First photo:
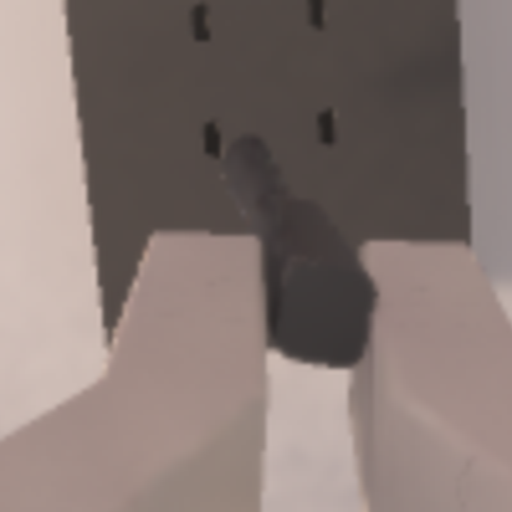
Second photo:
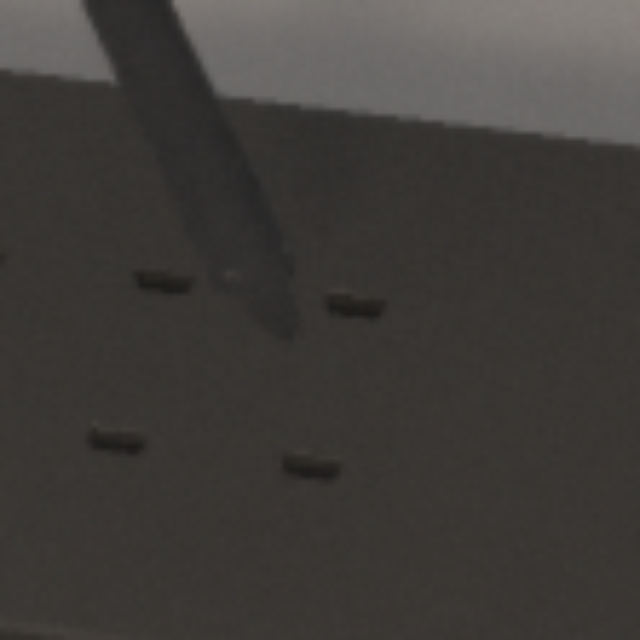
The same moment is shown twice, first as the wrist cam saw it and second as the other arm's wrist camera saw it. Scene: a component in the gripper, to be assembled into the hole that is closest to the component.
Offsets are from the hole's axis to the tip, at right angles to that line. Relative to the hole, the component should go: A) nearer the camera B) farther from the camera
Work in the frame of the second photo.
A

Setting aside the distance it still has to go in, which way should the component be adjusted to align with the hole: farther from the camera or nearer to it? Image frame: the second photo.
Nearer

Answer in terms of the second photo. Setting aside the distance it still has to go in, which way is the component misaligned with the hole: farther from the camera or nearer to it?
Farther

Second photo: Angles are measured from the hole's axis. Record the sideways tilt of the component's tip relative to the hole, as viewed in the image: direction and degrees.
Right, 8°

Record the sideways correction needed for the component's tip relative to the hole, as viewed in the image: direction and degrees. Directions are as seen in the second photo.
Left, 8°

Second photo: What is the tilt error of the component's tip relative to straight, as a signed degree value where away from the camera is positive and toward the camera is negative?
-6°

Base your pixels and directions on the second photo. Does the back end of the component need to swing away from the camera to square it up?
No
